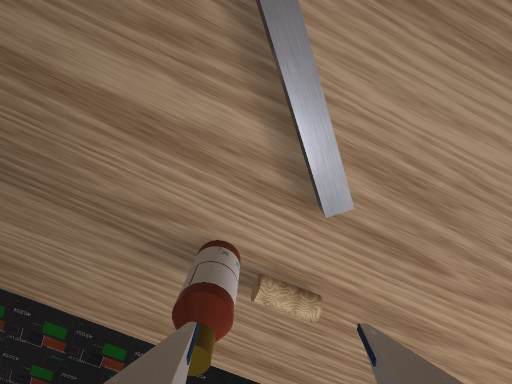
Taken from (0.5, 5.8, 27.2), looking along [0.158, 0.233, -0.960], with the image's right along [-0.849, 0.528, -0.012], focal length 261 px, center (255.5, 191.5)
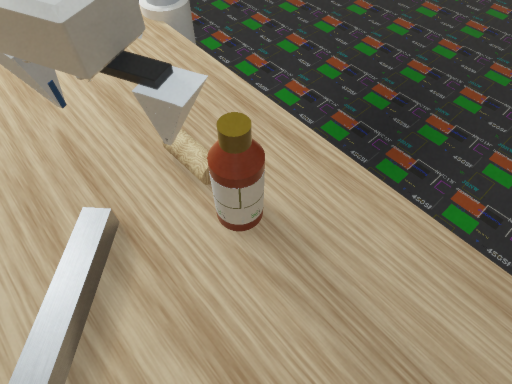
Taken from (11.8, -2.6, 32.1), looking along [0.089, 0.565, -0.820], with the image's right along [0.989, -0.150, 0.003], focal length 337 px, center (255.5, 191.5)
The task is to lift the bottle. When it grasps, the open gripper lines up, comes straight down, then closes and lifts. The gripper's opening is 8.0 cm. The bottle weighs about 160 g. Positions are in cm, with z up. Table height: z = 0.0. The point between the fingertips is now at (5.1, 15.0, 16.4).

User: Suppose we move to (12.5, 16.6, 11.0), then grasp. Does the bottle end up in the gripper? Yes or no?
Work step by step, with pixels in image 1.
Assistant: Open fingertips: (147, 326) and (252, 328)
Their height above the table: 11.0 cm
Way in: clear.
The fingers overlap it by 2.1 cm from their tips.
Width at the pads: 2.5 cm
Once gripped, the pads press on it about 10° from head-on.
Weight: about 160 g
Center of mass: (210, 290), 0.8 cm horizontally from the middle of where it's gripped
The pads can hold that.
Answer: Yes

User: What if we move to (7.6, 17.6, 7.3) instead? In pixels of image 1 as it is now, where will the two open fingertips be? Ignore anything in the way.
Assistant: (216, 278) and (307, 279)

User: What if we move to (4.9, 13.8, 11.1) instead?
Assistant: (208, 253) and (324, 254)

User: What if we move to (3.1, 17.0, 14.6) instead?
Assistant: (253, 310) and (392, 312)

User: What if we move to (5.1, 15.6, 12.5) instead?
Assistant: (217, 285) and (339, 286)

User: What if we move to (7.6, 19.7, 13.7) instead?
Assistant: (217, 359) and (338, 360)

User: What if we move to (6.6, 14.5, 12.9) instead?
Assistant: (187, 288) and (312, 289)

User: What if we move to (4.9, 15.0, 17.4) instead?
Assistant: (196, 340) and (367, 342)

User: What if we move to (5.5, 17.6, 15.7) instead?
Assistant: (222, 351) and (365, 352)
